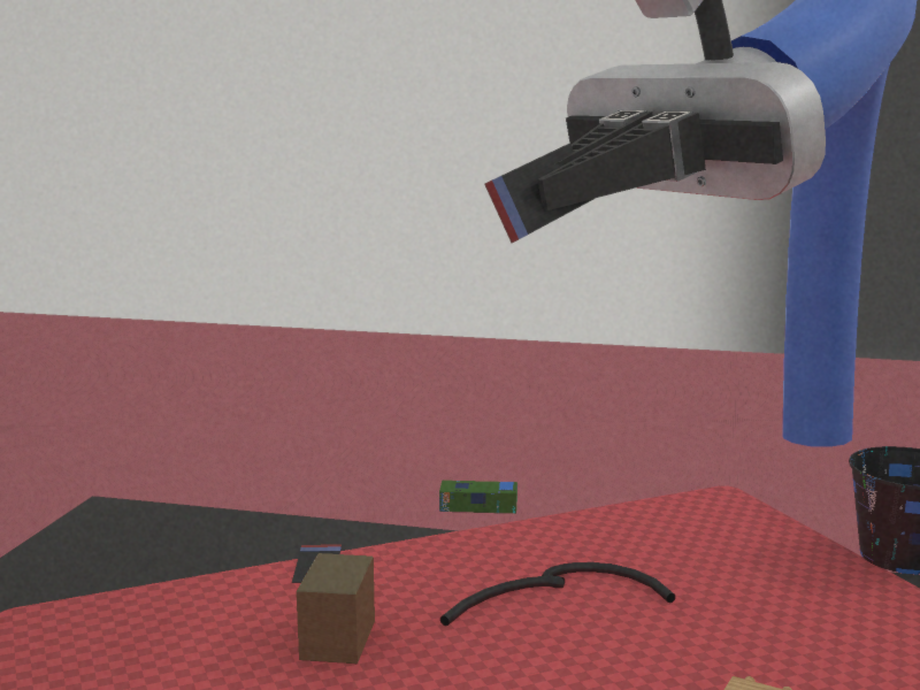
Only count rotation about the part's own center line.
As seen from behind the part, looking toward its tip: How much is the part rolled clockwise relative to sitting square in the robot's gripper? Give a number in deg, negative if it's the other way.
19.1

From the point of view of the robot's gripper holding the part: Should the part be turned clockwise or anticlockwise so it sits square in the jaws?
anticlockwise

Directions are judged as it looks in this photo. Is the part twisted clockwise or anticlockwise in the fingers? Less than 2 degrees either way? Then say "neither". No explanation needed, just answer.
anticlockwise
